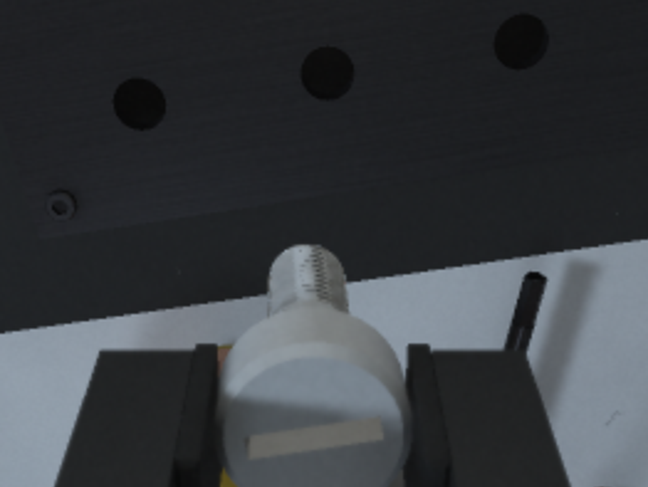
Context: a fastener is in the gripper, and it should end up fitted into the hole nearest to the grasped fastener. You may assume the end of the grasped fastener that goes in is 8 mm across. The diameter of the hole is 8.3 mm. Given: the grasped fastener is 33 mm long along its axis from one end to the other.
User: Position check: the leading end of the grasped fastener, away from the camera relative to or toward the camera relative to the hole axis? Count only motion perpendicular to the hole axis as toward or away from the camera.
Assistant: away
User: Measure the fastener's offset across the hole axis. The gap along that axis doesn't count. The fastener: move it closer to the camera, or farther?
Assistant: Closer
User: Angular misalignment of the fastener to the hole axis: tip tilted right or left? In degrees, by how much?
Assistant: left, 1.3°
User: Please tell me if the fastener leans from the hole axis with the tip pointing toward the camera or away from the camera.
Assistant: away
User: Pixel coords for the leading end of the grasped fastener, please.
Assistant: x=306, y=279
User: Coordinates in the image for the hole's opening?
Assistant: x=327, y=73
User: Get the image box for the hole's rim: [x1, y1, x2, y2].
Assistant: [300, 46, 354, 100]
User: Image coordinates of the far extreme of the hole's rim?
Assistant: x=327, y=100
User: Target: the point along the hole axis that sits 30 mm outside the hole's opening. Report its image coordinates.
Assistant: x=330, y=137
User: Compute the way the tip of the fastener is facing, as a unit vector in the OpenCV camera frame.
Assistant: [-0.02, -0.47, 0.88]
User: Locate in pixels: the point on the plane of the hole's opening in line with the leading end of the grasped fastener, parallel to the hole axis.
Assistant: x=308, y=86
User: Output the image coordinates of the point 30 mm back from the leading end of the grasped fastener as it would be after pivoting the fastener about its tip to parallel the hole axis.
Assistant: x=304, y=447
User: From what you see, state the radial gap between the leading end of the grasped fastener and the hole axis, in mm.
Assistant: 4 mm
